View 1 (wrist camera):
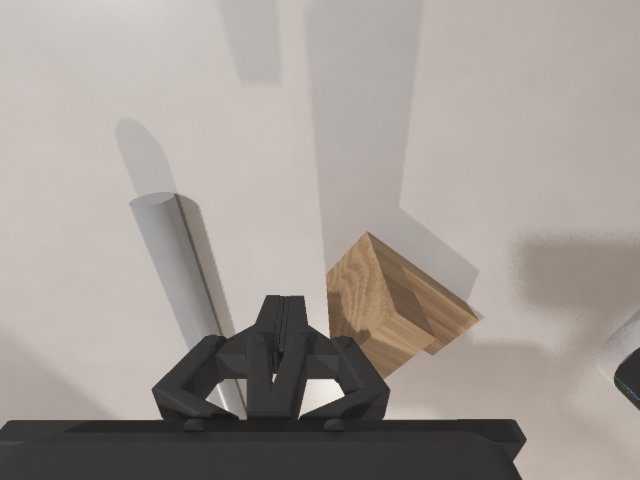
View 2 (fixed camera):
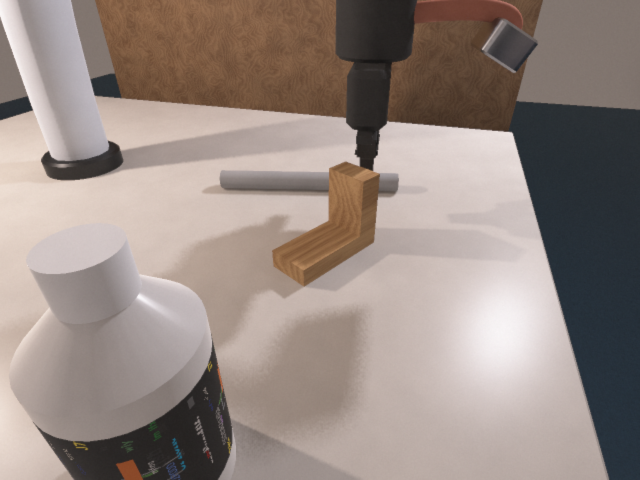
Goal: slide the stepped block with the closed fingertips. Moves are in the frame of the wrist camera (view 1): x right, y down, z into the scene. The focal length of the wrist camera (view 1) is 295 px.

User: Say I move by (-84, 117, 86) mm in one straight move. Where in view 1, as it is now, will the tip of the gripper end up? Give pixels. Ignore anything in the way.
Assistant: (183, 441)

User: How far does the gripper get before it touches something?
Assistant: All the way

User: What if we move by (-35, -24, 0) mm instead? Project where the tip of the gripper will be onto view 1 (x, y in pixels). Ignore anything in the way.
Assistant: (204, 250)

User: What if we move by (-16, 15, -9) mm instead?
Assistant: (242, 349)

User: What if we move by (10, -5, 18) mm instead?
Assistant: (309, 287)

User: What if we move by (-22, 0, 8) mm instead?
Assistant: (238, 302)

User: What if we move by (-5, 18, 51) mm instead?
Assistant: (286, 318)

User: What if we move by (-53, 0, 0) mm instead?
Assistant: (163, 306)

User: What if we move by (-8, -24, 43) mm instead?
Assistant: (280, 248)

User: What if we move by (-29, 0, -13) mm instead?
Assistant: (207, 314)
